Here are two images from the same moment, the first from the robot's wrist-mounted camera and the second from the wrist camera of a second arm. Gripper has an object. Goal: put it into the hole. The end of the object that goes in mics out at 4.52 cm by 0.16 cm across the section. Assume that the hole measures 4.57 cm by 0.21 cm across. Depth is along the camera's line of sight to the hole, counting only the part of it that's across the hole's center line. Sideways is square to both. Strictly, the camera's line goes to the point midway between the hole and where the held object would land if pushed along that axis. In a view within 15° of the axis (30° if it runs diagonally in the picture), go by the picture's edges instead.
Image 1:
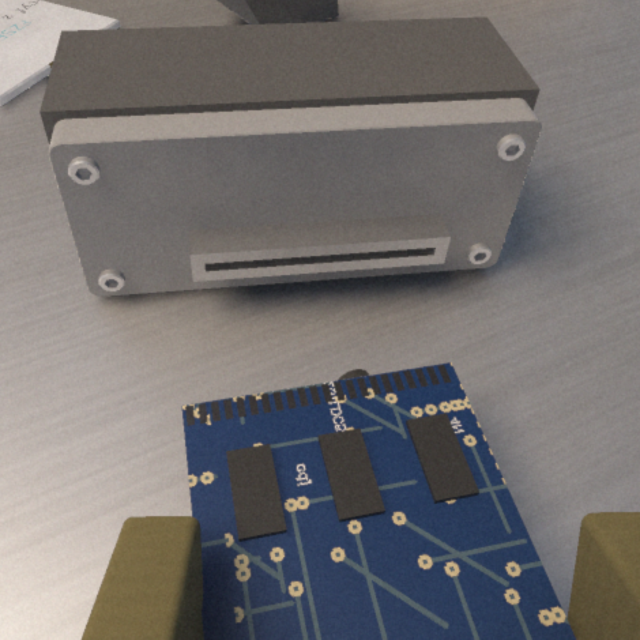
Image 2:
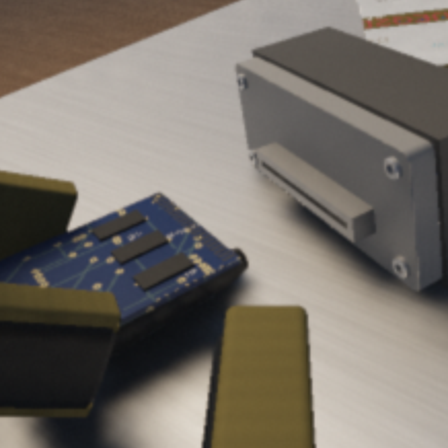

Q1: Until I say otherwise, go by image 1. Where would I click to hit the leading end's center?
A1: (320, 385)
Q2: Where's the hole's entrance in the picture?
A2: (322, 259)
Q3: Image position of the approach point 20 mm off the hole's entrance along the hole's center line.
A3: (339, 338)
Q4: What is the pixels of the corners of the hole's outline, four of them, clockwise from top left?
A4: (204, 263), (435, 247), (434, 255), (205, 271)
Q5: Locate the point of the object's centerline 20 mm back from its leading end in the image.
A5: (351, 499)
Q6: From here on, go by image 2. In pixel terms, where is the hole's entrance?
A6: (300, 191)
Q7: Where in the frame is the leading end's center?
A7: (197, 223)
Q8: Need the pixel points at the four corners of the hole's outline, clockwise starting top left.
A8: (261, 159), (346, 223), (347, 230), (262, 165)
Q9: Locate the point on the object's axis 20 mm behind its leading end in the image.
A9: (128, 256)
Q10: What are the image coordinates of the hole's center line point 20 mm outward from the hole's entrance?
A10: (237, 218)
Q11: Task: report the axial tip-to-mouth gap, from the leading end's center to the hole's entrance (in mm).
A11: 29.6
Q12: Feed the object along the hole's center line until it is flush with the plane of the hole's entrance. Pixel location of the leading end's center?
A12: (291, 184)
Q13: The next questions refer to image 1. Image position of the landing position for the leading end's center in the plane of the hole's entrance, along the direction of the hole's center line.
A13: (297, 260)
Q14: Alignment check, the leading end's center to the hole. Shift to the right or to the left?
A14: Right
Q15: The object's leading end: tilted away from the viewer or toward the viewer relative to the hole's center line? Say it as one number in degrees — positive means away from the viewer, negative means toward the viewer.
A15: -1
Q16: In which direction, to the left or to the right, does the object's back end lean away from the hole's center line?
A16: Right
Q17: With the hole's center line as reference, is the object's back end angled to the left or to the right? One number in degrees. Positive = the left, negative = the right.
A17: -4
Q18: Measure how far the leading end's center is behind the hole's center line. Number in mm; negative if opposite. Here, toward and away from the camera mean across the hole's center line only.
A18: -1.1
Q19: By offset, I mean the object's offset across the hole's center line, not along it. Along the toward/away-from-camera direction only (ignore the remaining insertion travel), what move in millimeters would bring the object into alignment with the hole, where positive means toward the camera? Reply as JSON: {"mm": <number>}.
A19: {"mm": -1.1}
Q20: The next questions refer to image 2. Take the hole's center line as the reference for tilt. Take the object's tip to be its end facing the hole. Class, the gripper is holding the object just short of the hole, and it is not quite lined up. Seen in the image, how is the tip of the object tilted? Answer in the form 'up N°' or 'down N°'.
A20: up 3°
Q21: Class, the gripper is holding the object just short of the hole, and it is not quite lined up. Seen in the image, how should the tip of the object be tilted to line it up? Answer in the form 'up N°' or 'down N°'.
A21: down 3°
